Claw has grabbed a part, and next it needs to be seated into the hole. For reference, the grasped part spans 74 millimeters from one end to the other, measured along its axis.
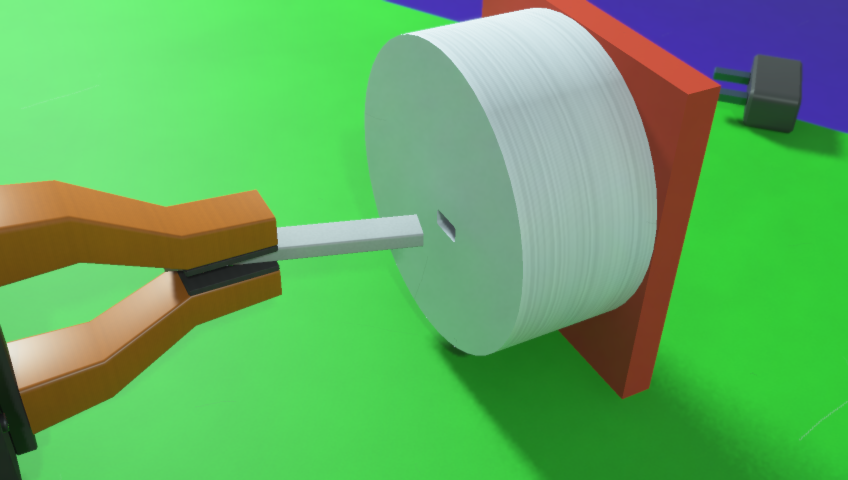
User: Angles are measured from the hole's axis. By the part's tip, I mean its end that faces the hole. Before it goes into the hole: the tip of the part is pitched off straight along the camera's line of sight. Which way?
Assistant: Toward the lens

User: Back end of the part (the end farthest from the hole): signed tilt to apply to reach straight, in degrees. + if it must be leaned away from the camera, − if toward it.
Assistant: -12°

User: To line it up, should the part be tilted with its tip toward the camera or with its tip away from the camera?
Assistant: Tilt it 12° with its tip away from the camera.

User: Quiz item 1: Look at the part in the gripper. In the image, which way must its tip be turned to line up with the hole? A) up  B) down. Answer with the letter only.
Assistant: A

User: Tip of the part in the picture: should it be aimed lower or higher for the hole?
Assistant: higher

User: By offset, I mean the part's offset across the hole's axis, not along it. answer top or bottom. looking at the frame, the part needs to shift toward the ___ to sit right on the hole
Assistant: bottom

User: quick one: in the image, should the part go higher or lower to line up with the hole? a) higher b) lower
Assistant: b

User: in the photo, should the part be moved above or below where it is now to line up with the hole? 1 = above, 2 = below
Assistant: 2
